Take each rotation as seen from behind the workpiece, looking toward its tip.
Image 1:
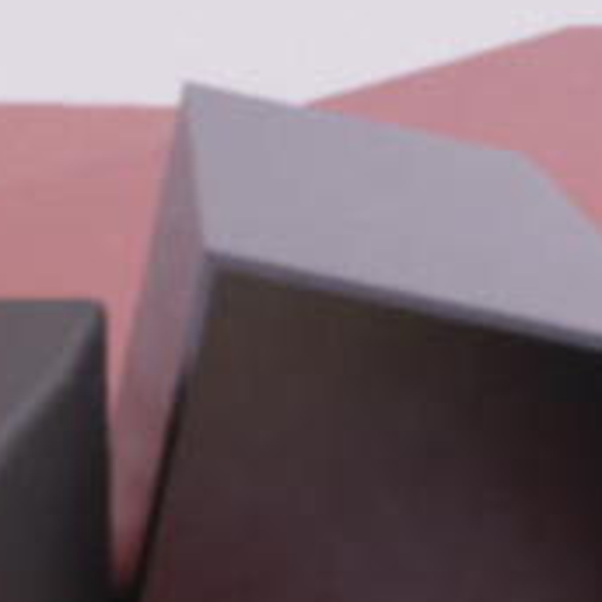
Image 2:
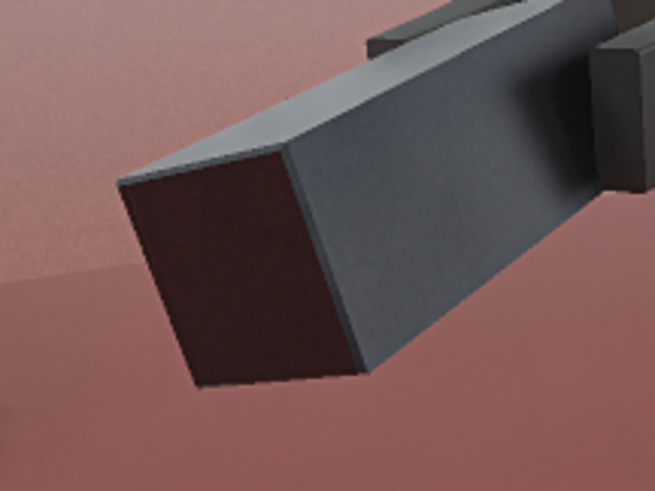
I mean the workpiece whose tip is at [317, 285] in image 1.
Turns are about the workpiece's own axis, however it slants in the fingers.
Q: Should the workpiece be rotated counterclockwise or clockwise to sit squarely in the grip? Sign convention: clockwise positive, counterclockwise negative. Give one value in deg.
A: -13
